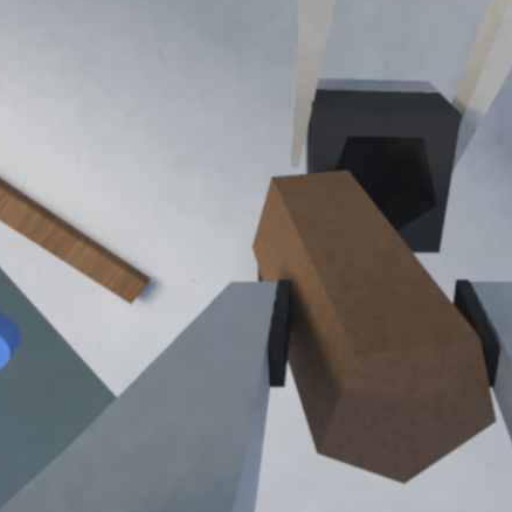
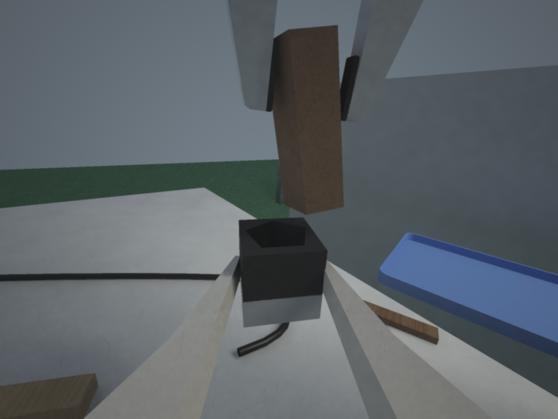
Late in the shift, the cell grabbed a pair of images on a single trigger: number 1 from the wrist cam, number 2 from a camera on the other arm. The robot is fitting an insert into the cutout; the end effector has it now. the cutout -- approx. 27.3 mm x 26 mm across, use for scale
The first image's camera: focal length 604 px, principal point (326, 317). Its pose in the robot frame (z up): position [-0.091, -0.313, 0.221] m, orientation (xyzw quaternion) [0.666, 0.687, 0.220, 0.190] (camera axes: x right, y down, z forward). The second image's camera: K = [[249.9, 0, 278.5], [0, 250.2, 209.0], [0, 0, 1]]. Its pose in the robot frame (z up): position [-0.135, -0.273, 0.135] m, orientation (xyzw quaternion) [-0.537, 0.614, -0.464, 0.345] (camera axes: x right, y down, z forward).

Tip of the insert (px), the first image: (310, 223)
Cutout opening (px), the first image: (381, 187)
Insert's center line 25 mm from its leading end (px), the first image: (341, 280)
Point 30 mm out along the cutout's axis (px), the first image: (405, 246)
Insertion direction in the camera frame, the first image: [-0.08, -0.55, 0.83]
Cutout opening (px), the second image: (278, 233)
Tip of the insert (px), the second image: (315, 202)
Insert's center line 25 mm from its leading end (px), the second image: (310, 143)
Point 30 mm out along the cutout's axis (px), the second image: (280, 163)
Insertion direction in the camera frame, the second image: [-0.03, 0.94, 0.35]
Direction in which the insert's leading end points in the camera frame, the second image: [0.13, 0.92, 0.37]
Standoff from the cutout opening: 12.5 mm
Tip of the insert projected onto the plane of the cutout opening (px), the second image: (313, 228)
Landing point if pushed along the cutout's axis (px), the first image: (307, 200)
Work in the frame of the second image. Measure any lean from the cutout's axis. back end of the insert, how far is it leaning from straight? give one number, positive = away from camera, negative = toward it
-3°
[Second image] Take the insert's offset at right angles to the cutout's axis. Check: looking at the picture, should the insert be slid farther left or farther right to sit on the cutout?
Farther left
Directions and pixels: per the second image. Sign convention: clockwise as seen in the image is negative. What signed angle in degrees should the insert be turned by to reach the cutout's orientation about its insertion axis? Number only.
-2
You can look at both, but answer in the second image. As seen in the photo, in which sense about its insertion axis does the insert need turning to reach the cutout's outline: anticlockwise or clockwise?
clockwise
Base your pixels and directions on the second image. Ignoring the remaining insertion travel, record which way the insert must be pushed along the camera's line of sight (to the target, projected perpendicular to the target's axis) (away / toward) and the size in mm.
Toward, 7.8 mm
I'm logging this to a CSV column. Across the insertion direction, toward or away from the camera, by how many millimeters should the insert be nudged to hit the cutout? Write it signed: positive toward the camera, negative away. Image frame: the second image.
7.8
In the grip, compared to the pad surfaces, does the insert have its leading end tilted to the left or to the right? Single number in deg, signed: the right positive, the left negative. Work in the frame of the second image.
14
